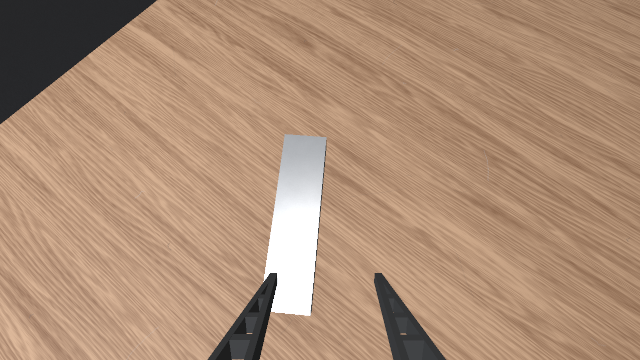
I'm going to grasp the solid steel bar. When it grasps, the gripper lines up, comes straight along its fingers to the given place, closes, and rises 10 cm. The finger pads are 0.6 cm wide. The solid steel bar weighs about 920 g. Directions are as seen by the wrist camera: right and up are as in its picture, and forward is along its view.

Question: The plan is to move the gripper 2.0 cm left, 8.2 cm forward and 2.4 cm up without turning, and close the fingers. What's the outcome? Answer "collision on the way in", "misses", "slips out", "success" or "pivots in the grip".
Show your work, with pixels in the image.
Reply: Open fingertips: (268, 216) and (332, 216)
Their height above the table: 0.8 cm
Way in: clear.
The fingers overlap it by 1.9 cm from their tips.
Width at the pads: 3.7 cm
Once gripped, the pads press on it about 5° from head-on.
Weight: about 920 g
Center of mass: (297, 218)
The pads can hold that.
Answer: success
